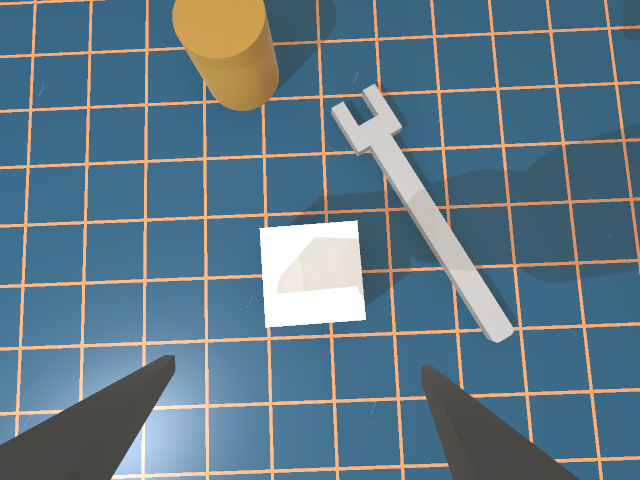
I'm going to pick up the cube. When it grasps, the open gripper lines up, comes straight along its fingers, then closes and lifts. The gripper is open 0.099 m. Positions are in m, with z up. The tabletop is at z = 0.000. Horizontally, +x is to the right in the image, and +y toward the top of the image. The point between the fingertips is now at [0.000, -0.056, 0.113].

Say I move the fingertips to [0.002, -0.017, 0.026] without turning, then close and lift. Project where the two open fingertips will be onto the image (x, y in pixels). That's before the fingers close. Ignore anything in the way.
[233, 271] and [389, 277]

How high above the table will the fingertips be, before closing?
0.026 m

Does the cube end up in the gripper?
Yes

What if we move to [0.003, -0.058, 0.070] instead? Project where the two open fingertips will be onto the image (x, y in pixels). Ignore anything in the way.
[214, 348] and [407, 356]

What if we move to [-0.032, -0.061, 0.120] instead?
[85, 378] and [341, 388]

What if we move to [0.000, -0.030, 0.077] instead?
[204, 294] and [402, 302]

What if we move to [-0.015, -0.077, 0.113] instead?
[136, 415] and [385, 426]

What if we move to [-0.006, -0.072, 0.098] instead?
[172, 390] and [398, 400]

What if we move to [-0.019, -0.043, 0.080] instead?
[164, 321] and [365, 329]

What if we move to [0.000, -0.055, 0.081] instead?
[201, 346] and [404, 354]

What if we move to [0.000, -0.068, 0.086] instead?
[196, 376] and [407, 385]
